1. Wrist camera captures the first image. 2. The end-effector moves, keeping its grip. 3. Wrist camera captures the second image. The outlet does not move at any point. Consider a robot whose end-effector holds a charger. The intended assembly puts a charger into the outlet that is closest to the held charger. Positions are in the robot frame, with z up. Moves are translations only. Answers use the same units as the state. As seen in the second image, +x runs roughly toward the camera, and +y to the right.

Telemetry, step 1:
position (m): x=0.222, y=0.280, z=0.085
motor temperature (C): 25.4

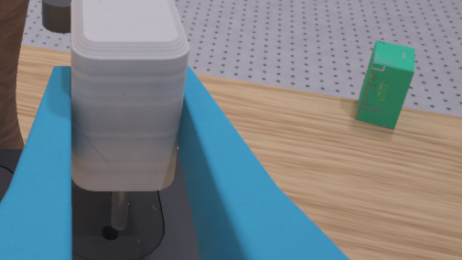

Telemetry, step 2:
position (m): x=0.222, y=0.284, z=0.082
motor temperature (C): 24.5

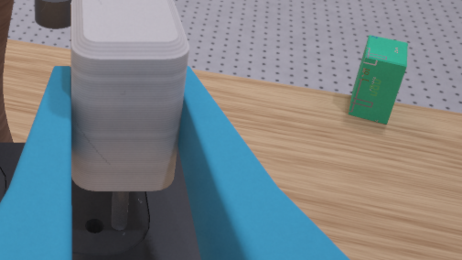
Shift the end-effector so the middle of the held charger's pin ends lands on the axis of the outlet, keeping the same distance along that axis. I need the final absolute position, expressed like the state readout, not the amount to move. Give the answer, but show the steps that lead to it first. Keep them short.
Now at x=0.222, y=0.284, z=0.082
Move by x=0.000, y=-0.007, z=0.000
x: 0.222 + 0.000 = 0.222
y: 0.284 - 0.007 = 0.277
z: 0.082 + 0.000 = 0.082
So: x=0.222, y=0.277, z=0.082

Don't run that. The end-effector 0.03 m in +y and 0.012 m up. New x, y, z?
x=0.222, y=0.314, z=0.094

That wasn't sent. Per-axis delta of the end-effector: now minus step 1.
x=0.000, y=0.004, z=-0.003

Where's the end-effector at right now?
x=0.222, y=0.284, z=0.082
